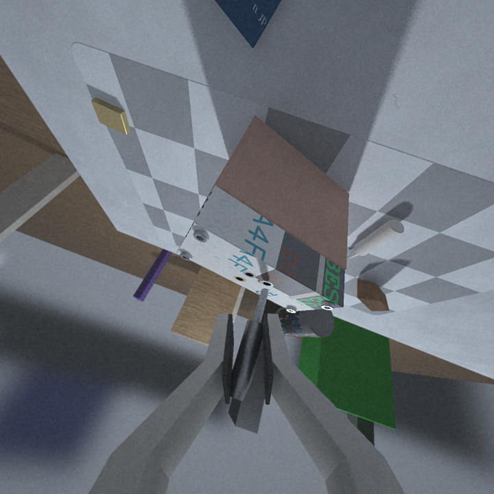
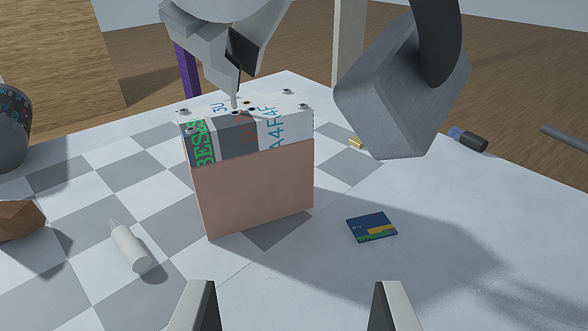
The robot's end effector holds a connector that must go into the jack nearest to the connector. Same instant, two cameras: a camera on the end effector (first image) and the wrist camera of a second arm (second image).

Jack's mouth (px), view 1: (266, 283)
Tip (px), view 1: (265, 289)
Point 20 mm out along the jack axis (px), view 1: (257, 320)
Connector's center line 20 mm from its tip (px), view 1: (255, 327)
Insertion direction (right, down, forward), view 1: [0.30, -0.81, 0.50]
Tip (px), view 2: (234, 108)
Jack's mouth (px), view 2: (235, 112)
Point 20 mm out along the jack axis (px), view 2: (231, 84)
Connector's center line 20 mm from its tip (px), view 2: (230, 79)
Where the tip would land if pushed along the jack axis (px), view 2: (235, 112)
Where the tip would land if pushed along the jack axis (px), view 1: (266, 283)
